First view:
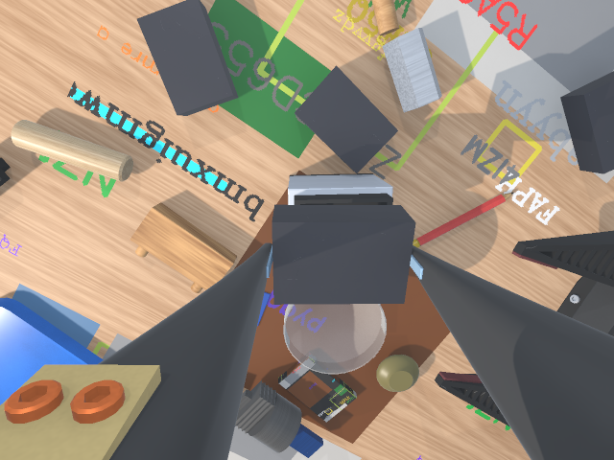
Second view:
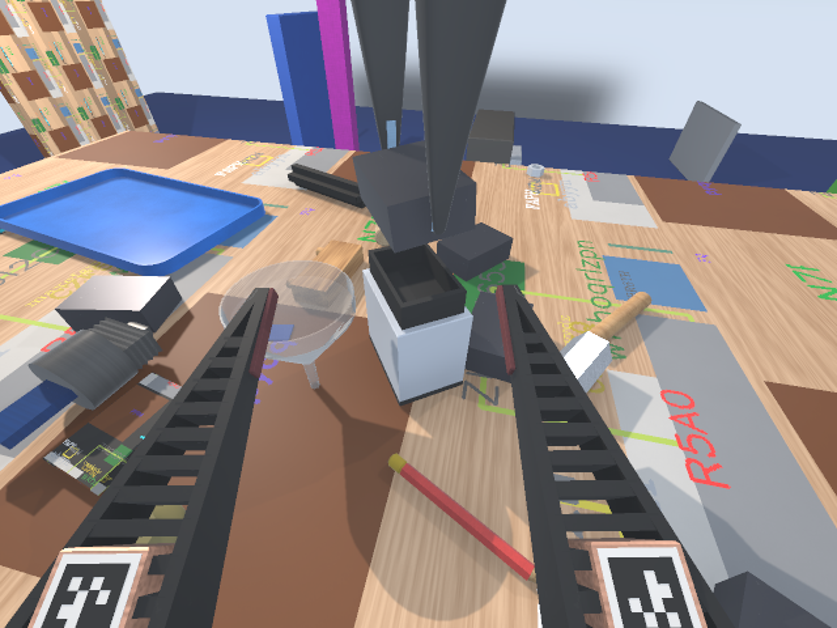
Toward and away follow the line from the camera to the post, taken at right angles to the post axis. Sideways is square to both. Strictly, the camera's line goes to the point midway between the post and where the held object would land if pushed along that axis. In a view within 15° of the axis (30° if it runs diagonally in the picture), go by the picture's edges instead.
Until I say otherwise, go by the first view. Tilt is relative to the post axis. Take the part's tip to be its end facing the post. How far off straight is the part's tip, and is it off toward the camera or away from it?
6.1°, toward the camera
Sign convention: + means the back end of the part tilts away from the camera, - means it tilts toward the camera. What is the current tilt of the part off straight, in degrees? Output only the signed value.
+6.1
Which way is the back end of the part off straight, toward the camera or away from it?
Away from the camera, by 6.1°.
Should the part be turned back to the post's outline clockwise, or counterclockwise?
counterclockwise
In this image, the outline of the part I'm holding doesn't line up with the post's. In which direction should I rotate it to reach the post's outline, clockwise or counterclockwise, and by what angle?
Counterclockwise, 1.6°.
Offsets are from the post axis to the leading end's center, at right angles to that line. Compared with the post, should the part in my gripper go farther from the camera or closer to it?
It should go farther from the camera.
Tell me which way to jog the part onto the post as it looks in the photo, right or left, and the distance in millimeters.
Right, 5.8 millimeters
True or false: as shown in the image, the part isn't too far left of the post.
False
